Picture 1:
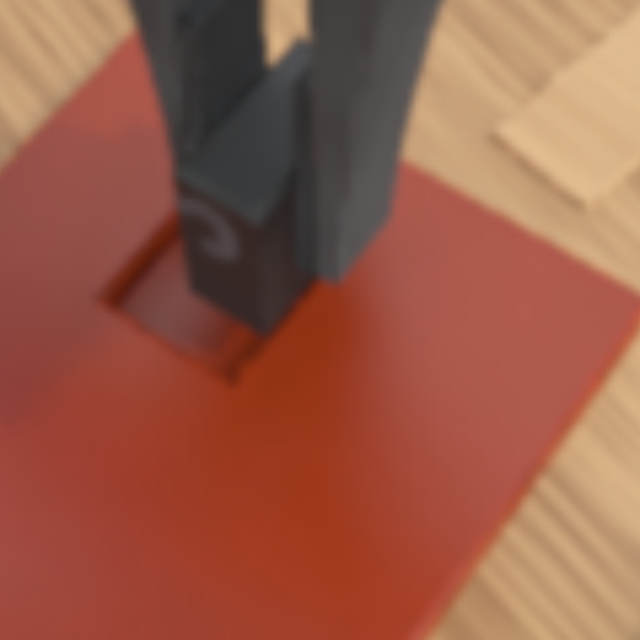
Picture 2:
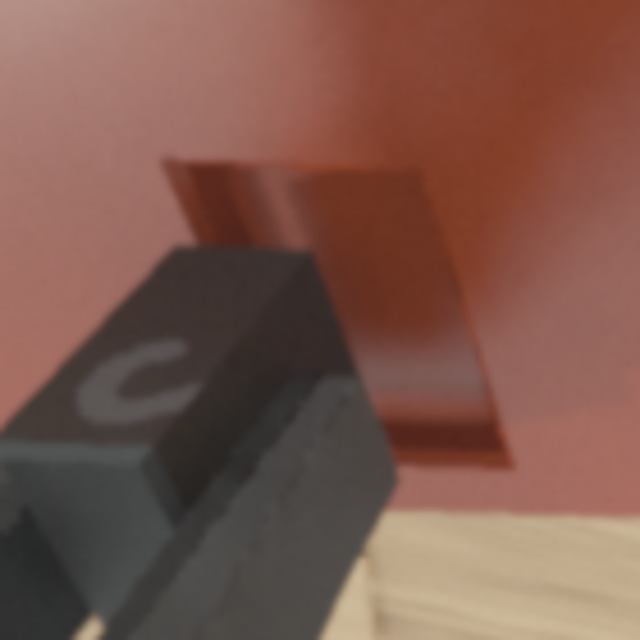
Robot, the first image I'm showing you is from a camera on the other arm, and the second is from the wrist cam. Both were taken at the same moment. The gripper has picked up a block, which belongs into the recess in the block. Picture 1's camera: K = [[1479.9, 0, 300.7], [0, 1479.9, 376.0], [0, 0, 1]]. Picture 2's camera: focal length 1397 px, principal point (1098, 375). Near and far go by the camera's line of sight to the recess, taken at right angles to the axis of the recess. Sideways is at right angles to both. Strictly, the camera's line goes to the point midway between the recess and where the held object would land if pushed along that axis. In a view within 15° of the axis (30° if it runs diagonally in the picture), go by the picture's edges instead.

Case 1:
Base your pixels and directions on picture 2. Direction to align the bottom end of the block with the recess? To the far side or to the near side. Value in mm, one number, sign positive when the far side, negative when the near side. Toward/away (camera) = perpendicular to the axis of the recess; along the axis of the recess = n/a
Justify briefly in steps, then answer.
Picture 2: leading end at (294, 351), recess at (352, 327)
Picture 1: leading end at (282, 251), recess at (242, 247)
Let g be the gap along the axis, d the offset away from picture 2's camera, and s the offset to the right in picture 2
s ≈ -2.4 mm
In picture 2 it looks 3.9 mm out along the axis: 0.72 g + 0.7 d + 0.01 s = 3.9
In picture 1 it looks 4.5 mm across the axis (right is positive): 0.99 d - 0.15 s = 4.5
Solving: g = 1.4 mm, d = 4.2 mm
=> -4.2

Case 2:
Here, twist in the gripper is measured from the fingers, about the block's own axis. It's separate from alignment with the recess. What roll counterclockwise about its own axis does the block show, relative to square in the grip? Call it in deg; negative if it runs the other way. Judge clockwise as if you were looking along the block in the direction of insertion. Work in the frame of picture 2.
-1

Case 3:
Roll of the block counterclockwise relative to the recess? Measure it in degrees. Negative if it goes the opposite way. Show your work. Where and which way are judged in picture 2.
Across its leading end, its midline runs from (240, 349) to (348, 353)
Matched to the recess, that would run from (240, 349) to (348, 353)
So it's rolled about 0°
=> 0

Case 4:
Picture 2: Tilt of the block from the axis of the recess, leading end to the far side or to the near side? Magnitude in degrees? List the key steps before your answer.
If it were straight, the block would be seen about 47° from end-on
It's seen about 47° from end-on
Its rear end leans 47 - 47 = 0°
=> 0 degrees
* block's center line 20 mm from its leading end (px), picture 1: (278, 146)
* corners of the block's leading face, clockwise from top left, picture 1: (301, 174), (363, 210), (262, 332), (199, 293)
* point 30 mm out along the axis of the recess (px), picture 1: (229, 81)
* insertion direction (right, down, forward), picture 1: [0.01, 0.46, 0.89]
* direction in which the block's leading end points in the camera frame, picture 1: [0.01, 0.46, 0.89]
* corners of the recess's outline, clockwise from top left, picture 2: (177, 171), (412, 179), (502, 461), (301, 454)
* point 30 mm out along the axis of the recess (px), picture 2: (153, 606)
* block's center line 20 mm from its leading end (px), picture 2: (162, 526)
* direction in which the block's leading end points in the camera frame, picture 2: [0.02, -0.63, 0.78]
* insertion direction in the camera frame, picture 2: [0.02, -0.63, 0.78]
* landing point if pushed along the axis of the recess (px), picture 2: (302, 341)
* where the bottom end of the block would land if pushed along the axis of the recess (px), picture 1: (282, 257)
